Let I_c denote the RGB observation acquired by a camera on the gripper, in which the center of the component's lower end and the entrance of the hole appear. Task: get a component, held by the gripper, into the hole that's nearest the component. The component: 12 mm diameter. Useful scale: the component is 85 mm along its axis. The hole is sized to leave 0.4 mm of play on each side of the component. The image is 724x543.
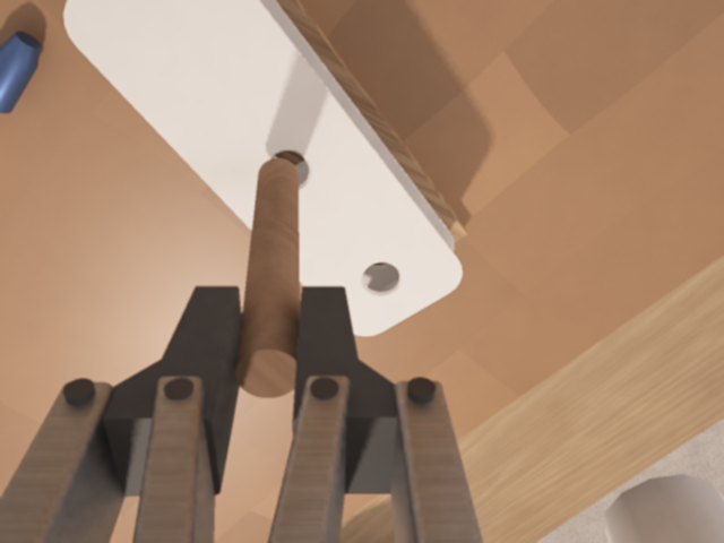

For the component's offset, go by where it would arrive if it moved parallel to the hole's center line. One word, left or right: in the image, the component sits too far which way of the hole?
left

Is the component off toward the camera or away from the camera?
toward the camera

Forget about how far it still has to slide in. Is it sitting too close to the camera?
Yes

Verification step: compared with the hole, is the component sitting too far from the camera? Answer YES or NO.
NO

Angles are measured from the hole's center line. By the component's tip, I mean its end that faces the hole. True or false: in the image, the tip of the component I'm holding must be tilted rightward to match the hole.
True
